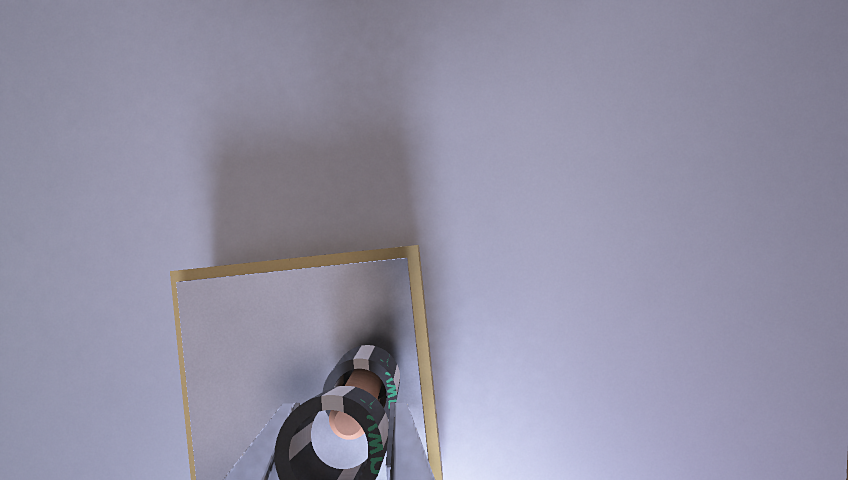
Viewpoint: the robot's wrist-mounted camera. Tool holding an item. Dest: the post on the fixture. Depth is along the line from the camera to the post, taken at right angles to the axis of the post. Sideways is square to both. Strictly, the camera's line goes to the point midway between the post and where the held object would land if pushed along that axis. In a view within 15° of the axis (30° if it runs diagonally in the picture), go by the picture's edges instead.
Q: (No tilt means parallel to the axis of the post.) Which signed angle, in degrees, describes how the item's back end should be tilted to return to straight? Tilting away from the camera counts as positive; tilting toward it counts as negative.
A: +10°

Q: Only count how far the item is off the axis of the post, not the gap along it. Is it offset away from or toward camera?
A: Away

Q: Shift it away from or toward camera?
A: Toward

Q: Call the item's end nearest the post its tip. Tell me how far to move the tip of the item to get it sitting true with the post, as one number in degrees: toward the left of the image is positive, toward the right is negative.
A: 4°

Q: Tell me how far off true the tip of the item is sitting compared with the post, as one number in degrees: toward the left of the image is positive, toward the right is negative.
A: -4°

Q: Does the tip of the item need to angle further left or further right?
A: Further left
